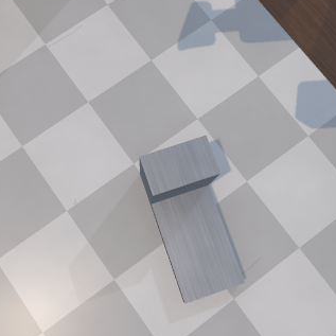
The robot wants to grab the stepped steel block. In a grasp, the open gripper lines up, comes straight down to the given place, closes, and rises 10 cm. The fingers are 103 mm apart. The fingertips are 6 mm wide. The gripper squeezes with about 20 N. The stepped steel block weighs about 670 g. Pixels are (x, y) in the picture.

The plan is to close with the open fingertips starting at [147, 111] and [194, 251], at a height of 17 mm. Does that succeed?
Yes.
